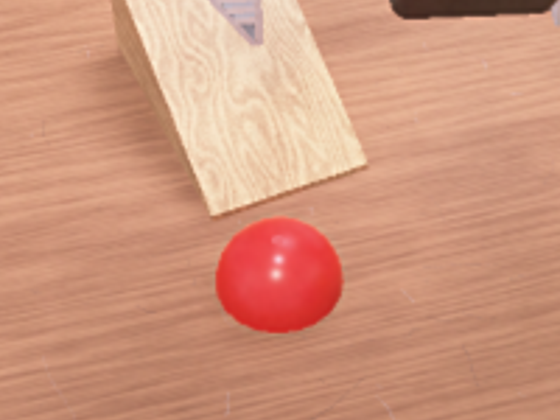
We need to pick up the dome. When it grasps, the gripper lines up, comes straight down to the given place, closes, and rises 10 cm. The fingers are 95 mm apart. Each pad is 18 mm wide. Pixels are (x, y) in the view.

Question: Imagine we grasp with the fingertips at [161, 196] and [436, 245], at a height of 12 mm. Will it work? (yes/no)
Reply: no
